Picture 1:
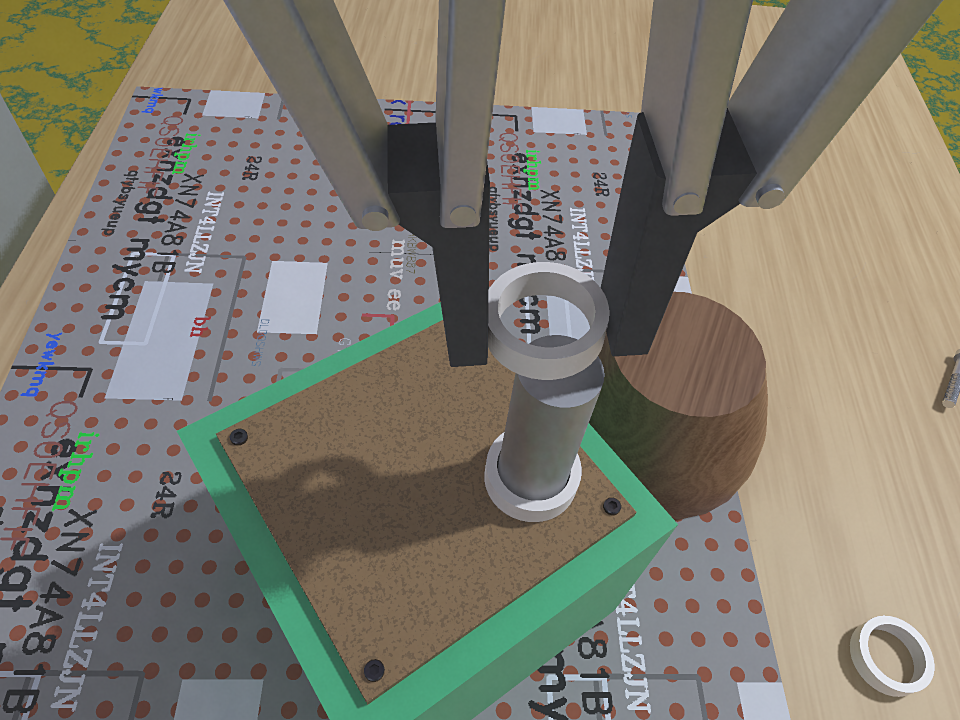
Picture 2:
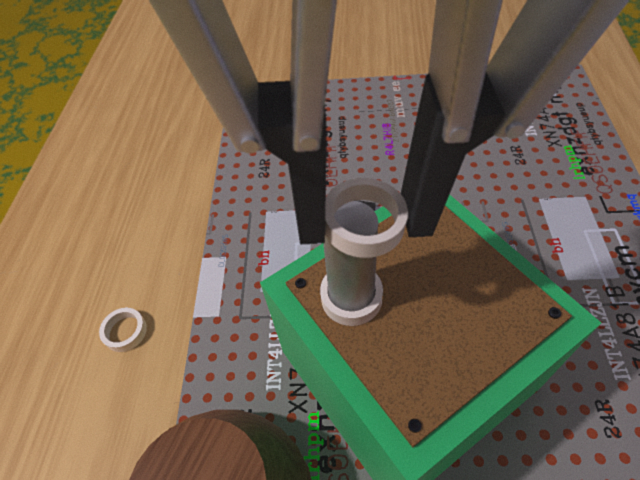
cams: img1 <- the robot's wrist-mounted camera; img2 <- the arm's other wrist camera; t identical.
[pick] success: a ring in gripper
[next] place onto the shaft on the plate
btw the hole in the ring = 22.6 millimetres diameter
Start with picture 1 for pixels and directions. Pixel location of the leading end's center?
(543, 330)
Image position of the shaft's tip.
(560, 369)
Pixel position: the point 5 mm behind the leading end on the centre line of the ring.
(545, 317)
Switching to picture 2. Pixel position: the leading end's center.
(363, 224)
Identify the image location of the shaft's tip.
(349, 222)
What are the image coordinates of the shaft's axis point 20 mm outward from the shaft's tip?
(348, 187)
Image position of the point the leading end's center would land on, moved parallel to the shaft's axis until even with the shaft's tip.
(363, 235)
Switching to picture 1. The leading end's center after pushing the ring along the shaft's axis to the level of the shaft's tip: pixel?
(539, 348)
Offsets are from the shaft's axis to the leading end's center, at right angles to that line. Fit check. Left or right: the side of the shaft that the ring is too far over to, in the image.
Left
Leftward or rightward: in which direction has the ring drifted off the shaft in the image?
Leftward
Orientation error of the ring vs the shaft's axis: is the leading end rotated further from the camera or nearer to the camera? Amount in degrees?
Further, 1.0°
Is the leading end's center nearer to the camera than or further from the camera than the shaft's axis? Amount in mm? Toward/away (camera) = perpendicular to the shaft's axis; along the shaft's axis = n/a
Further, 5 mm
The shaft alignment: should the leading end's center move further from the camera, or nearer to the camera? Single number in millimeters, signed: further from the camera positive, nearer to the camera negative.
-5
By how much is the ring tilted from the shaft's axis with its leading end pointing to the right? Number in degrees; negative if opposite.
3.6
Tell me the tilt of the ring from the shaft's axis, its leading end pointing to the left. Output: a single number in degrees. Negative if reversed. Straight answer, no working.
-3.6
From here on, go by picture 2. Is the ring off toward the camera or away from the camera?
toward the camera
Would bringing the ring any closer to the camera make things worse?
Yes
